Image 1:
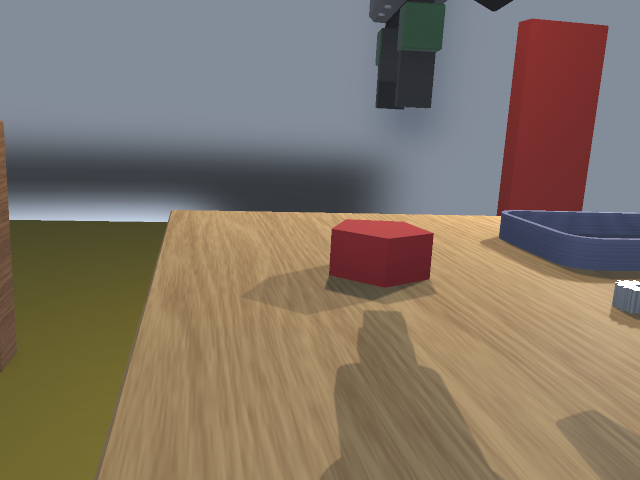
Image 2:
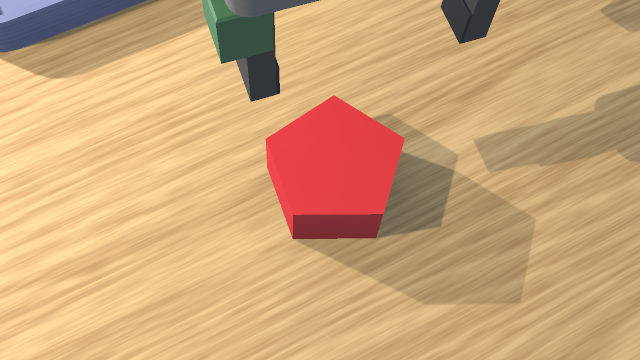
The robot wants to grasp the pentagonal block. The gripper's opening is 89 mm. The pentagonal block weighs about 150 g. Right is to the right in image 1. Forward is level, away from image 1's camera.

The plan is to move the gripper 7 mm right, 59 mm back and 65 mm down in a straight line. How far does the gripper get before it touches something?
All the way
